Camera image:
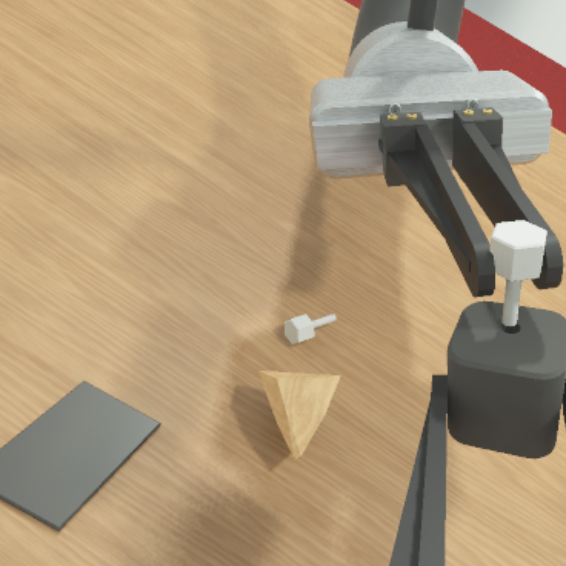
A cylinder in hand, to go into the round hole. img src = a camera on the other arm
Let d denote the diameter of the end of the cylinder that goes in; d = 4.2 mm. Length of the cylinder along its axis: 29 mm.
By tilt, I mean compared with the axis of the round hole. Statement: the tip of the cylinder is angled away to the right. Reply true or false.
false
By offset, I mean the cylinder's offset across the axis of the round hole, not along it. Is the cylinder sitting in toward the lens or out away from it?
out
